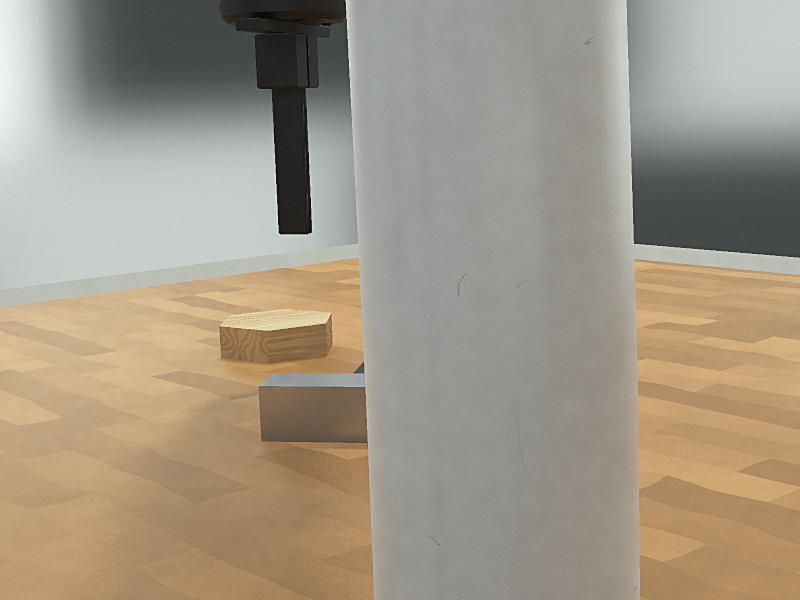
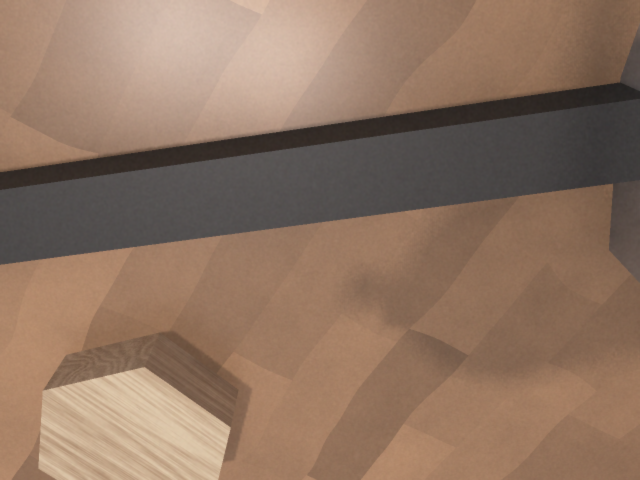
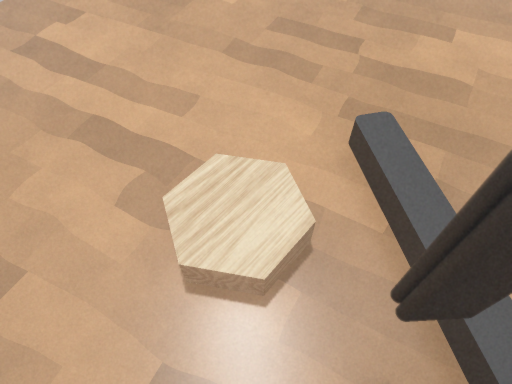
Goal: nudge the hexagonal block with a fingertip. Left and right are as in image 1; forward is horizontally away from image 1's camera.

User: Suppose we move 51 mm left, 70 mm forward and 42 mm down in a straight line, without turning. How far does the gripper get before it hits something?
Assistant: All the way
